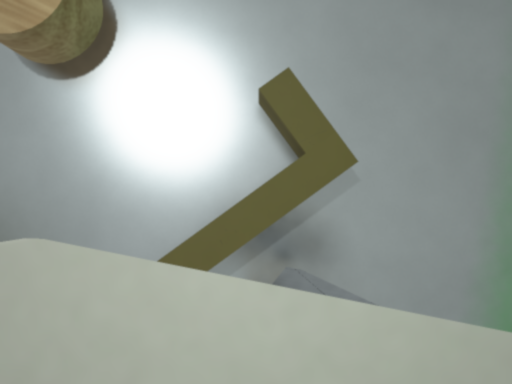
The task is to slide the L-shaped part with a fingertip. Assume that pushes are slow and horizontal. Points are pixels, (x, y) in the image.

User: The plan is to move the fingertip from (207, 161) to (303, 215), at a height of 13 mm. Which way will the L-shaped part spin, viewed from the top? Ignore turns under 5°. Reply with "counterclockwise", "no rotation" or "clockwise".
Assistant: counterclockwise
